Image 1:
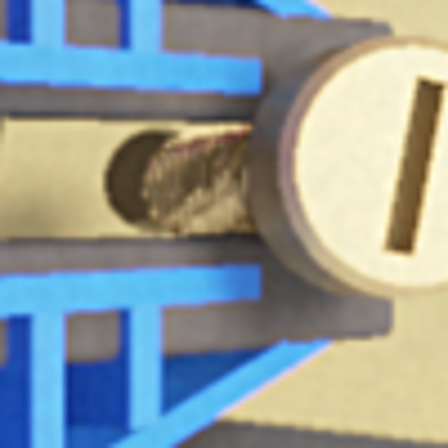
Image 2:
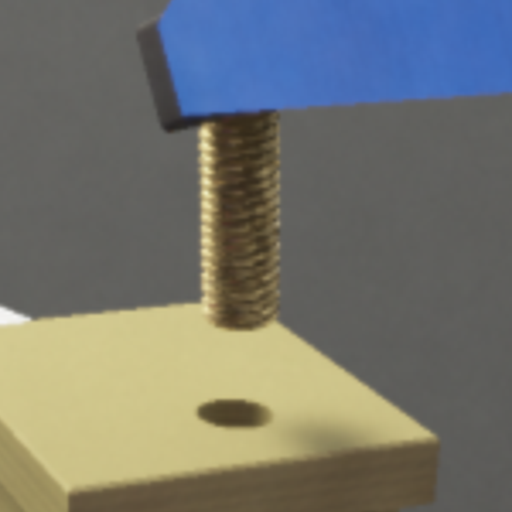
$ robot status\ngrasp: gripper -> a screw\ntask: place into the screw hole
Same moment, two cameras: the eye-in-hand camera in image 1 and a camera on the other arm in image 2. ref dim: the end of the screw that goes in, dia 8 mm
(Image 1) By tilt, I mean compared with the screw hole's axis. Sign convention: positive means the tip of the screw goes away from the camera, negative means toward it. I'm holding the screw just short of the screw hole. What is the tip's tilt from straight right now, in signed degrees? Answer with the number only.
5

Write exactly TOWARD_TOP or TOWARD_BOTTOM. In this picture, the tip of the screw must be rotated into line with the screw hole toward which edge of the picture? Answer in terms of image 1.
TOWARD_TOP

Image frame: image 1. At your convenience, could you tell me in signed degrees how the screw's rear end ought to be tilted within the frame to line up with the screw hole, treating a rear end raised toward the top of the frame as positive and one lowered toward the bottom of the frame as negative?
-6°

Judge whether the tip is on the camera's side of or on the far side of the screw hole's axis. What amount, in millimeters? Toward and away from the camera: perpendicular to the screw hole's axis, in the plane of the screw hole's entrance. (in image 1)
camera's side, 0.9 mm

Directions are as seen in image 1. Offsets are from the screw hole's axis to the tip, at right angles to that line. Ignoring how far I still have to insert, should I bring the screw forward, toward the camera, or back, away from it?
I should bring it back.

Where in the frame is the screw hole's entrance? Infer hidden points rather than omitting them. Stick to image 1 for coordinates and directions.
[157, 180]

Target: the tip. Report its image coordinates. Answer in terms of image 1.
[198, 187]

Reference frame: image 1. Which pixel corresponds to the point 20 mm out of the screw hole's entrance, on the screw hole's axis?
[250, 207]

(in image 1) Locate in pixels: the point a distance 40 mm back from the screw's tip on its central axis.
[384, 169]

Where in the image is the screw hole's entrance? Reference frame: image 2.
[235, 413]

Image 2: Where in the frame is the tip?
[241, 315]

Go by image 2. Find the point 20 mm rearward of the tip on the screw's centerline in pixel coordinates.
[239, 132]

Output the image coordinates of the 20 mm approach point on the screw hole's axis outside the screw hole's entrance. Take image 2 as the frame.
[246, 231]

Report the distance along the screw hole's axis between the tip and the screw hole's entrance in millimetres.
11.3 mm

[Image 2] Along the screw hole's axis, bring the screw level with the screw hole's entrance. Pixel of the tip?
[235, 417]

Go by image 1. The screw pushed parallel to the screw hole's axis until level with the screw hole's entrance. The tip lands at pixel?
[148, 173]
